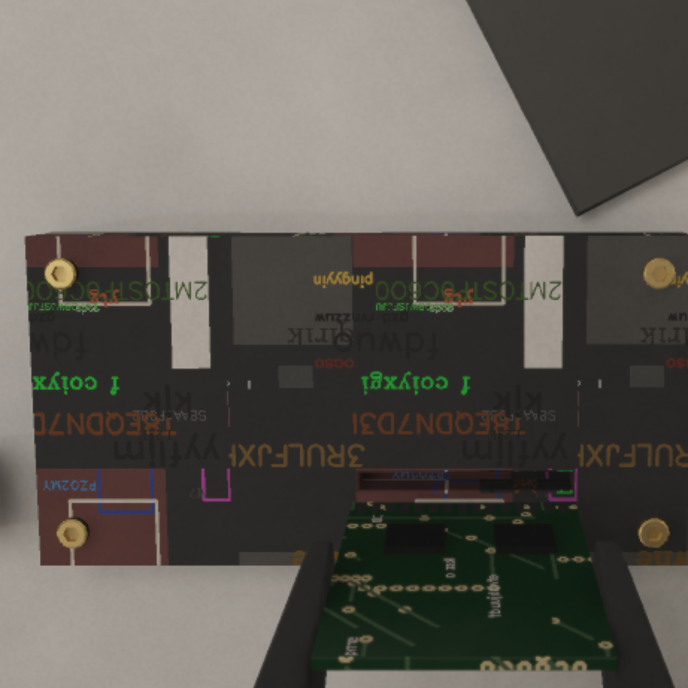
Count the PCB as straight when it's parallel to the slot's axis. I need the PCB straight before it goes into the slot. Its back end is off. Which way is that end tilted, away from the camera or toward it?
Away from the camera.
